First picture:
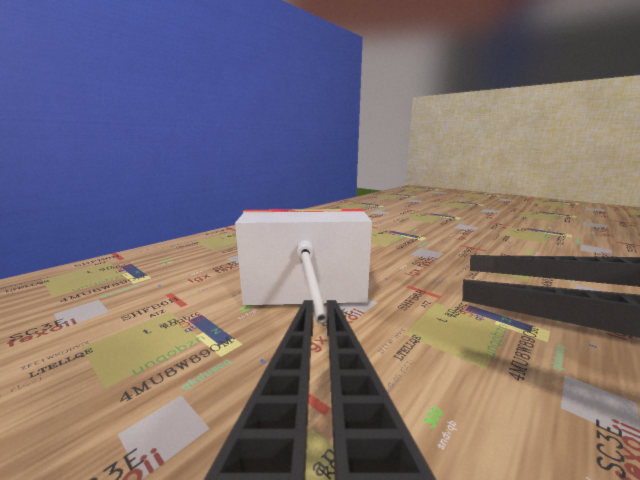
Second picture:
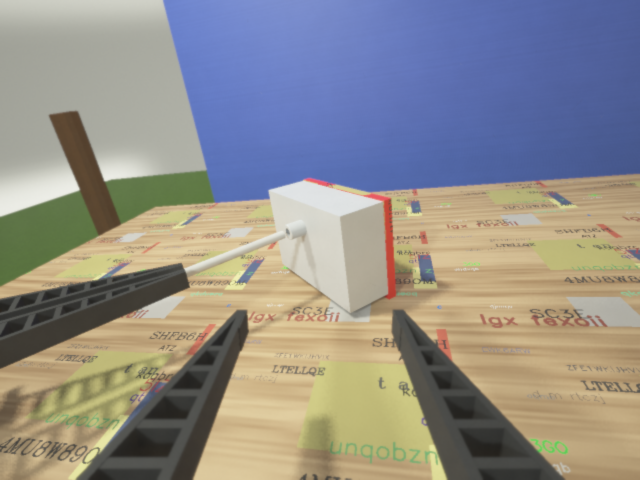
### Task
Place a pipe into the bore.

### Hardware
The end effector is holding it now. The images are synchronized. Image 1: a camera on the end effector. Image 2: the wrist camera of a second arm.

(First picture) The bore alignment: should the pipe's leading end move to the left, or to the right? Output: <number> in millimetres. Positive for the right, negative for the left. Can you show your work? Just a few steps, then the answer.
Tip at [305, 255], bore at [305, 253]
Gap along the axis ≈ 4.1 mm
Pushed straight in, it lands at [305, 253]
Its miss has a component of 0.0 px to the right
Scale that way ≈ 1.31 px/mm
Offset = 0.0 / 1.31 = 0.0 mm
Answer: 0.0
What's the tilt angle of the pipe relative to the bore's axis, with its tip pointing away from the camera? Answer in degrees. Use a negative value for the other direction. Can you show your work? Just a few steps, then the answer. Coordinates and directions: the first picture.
Tip at [305, 255]
50 mm back along its center line: [313, 286]
If it were straight, that would be at [305, 286]
The difference has a component of 0.6 px further from the camera
At about 1.52 px/mm, that's 0.6 / 1.52 = 0.4 mm
Its back end leans asin(0.4 / 50) = 0° that way
Answer: 0
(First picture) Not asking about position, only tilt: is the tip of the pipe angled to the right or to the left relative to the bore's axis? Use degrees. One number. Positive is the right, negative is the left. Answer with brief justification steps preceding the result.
Tip at [305, 255]
50 mm back along its center line: [313, 286]
If it were straight, that would be at [305, 286]
The difference has a component of 7.8 px to the right
At about 1.69 px/mm, that's 7.8 / 1.69 = 4.6 mm
Its back end leans asin(4.6 / 50) = 5° that way, so its tip points to the left
Answer: -5
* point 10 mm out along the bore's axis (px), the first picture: [305, 258]
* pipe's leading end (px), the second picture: [283, 234]
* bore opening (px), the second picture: [287, 232]
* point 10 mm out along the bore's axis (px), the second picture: [276, 236]
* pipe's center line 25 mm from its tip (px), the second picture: [253, 246]
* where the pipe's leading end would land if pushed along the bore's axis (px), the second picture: [288, 232]
